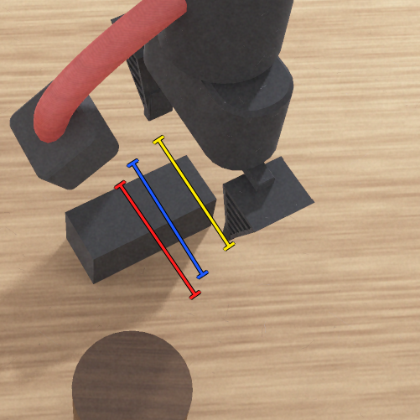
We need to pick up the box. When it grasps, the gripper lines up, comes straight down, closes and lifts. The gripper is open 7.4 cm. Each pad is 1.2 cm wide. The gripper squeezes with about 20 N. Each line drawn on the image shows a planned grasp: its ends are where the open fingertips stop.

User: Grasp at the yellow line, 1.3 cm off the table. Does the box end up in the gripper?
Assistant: Yes.
